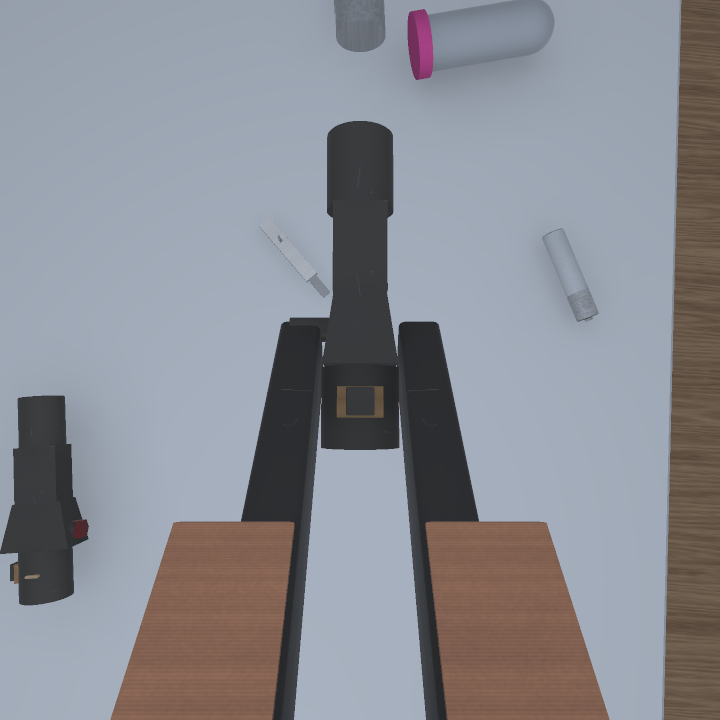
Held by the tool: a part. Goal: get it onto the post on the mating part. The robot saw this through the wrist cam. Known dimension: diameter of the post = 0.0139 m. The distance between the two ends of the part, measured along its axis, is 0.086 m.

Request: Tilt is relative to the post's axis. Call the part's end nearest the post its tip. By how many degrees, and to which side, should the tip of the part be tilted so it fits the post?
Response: 2° to the left
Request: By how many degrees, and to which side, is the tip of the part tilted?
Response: 2° to the right
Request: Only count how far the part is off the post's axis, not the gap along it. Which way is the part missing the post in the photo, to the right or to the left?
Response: It's missing it to the left.
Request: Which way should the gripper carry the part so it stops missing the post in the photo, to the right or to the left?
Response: It should carry it to the right.
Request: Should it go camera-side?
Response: Yes.
